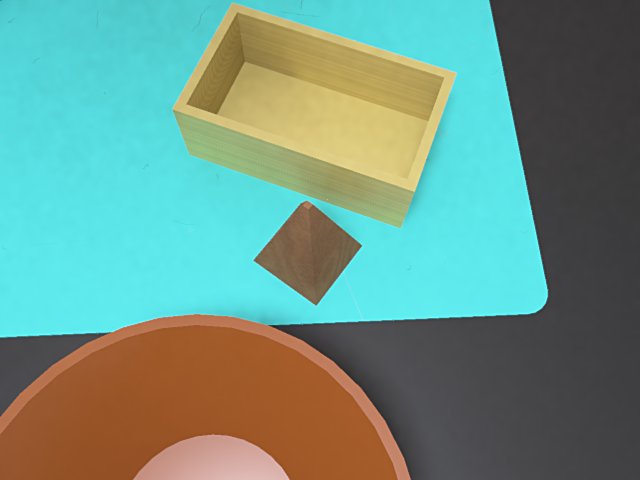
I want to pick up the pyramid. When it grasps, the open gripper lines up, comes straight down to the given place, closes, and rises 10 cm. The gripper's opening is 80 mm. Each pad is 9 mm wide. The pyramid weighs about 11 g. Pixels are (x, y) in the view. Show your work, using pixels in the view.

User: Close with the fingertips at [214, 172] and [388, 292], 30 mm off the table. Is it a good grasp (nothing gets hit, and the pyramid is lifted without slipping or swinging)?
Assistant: Way in: clear.
The fingers overlap it by 17 mm from their tips.
Width at the pads: 12 mm
Once gripped, the pads press on it about 20° from head-on.
Weight: about 11 g
Center of mass: [308, 241], 3 mm horizontally from the middle of where it's gripped
The pads can hold that.
Answer: Yes.
